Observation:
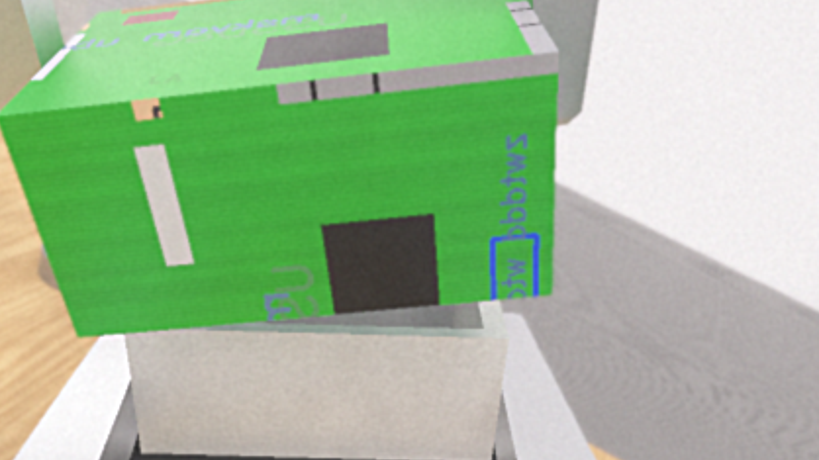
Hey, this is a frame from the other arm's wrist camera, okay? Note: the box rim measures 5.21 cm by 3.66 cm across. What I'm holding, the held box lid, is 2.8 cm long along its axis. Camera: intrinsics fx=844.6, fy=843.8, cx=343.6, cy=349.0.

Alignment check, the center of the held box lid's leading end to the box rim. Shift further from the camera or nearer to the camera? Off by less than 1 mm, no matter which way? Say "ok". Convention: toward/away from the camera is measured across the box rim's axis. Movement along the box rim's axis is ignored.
Further
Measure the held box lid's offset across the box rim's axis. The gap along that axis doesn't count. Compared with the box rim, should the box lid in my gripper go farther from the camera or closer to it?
It should go farther from the camera.
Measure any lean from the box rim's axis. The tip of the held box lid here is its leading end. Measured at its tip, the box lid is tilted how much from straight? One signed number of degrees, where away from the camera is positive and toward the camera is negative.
+2.0°
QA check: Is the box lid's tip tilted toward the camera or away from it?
The tip is tilted 2.0° away from the camera.
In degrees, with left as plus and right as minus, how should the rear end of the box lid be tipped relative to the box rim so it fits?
-8.0°
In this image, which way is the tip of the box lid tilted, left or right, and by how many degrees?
Right, 8.0 degrees
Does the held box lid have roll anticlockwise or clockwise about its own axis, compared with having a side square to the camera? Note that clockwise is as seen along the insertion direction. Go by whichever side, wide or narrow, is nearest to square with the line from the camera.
Clockwise
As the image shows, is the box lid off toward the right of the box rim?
No
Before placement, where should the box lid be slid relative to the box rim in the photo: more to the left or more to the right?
It should be slid more to the right.
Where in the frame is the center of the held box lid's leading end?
(317, 236)
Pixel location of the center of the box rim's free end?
(321, 269)
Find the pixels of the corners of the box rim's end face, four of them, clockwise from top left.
(174, 215), (479, 223), (509, 338), (122, 328)
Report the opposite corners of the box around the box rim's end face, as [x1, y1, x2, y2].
[122, 215, 509, 338]
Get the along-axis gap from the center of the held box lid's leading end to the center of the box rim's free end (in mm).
9.7
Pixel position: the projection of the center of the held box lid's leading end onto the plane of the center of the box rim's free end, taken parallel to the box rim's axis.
(317, 297)
